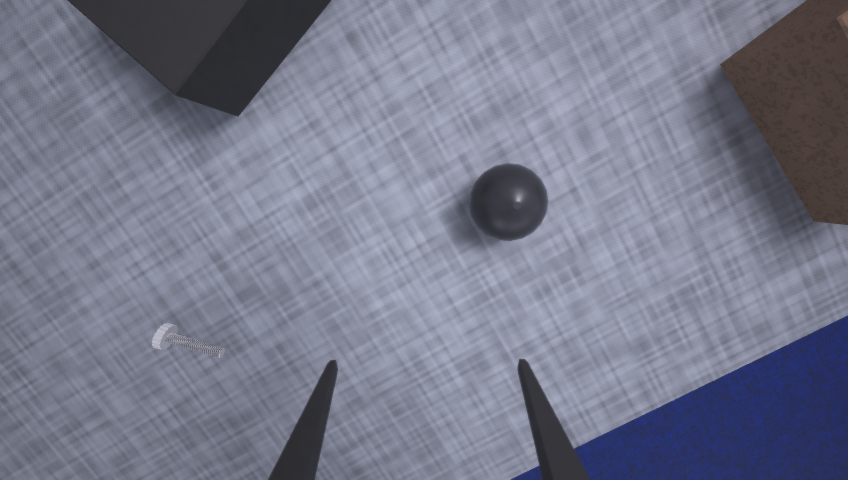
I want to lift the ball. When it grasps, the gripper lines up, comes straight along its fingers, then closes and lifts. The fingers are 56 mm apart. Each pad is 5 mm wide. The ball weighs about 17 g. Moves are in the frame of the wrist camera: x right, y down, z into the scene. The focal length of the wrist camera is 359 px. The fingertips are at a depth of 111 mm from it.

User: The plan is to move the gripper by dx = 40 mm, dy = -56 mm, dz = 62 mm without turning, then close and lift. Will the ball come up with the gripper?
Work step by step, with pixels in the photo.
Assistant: Open fingertips: [451, 202] and [567, 201]
Their height above the table: 24 mm
Way in: clear.
The fingers overlap it by 15 mm from their tips.
Width at the pads: 36 mm
Once gripped, the pads press on it about 10° from head-on.
Weight: about 17 g
Center of mass: [507, 202]
The pads can hold that.
Answer: Yes
